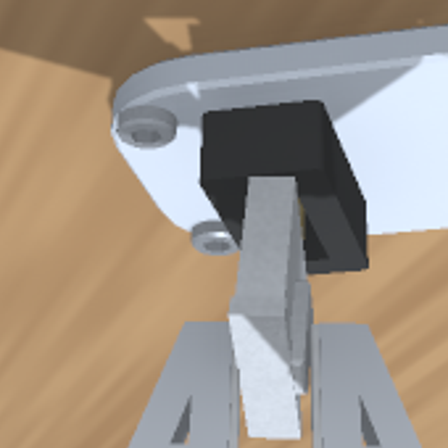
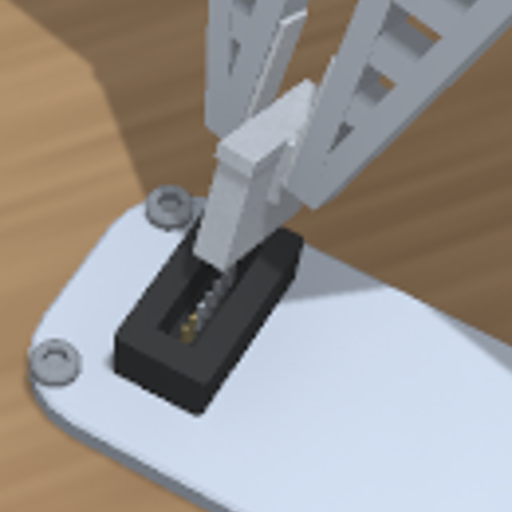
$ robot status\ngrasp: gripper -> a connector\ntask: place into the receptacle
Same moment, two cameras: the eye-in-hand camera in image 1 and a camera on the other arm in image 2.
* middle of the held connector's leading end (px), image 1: (280, 232)
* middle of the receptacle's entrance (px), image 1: (288, 227)
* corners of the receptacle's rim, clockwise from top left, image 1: (243, 193), (293, 188), (329, 259), (283, 263)
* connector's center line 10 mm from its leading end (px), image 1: (272, 315)
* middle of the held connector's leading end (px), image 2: (246, 233)
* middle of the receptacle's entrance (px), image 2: (211, 286)
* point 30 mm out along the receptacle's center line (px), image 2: (238, 127)
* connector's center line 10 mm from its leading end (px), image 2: (266, 167)
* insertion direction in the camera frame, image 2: [-0.02, 0.47, 0.88]
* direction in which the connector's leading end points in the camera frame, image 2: [-0.15, 0.66, 0.73]
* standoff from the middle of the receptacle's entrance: 4 mm
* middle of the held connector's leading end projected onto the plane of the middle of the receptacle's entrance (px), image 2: (243, 250)
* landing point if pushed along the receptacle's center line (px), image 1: (280, 199)
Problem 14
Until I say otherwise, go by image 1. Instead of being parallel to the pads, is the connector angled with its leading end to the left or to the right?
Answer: right
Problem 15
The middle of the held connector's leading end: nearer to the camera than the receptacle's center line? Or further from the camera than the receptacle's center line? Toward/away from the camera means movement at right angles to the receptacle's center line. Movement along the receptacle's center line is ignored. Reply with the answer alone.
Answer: nearer
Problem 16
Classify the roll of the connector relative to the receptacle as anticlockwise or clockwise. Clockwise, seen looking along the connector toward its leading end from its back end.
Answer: clockwise
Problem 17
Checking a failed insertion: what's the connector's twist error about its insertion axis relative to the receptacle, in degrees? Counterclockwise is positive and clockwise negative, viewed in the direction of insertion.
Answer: -8°
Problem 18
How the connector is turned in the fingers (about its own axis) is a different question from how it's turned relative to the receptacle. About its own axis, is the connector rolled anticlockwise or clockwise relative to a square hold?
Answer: anticlockwise
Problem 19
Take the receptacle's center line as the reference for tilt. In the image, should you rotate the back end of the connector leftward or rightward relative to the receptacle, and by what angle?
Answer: Rightward, 4°
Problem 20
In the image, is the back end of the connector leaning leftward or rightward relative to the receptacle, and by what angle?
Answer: Leftward, 4°
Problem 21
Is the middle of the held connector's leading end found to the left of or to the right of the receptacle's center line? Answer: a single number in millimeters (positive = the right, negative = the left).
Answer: -1
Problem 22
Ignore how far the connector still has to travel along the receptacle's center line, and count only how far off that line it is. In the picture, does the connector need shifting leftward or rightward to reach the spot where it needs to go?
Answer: It needs shifting rightward.
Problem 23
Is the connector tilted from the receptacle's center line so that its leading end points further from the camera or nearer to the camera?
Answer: further
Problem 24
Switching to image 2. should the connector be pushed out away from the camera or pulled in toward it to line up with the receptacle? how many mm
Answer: pulled in toward the camera, 6 mm
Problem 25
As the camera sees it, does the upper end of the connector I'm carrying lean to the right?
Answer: Yes
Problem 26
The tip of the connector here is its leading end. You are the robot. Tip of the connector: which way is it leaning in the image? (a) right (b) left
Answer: b
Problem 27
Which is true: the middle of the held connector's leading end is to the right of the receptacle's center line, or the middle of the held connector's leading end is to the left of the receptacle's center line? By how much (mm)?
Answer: 3 mm right
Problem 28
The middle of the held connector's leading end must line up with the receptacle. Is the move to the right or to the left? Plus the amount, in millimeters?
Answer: 3 mm left
